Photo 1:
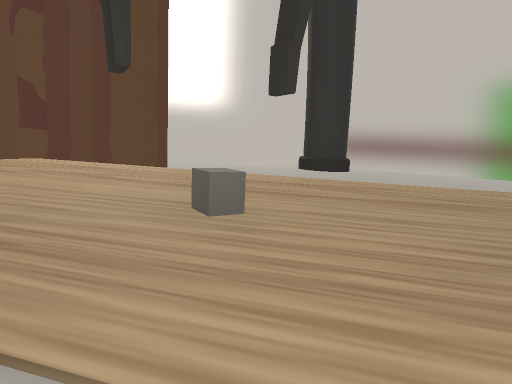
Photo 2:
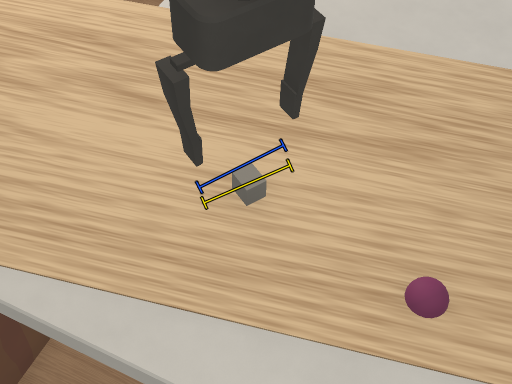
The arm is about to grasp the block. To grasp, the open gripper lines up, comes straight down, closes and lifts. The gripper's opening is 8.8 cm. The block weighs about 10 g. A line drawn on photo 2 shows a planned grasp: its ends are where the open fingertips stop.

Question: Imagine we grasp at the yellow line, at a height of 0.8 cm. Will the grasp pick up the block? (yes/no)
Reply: yes
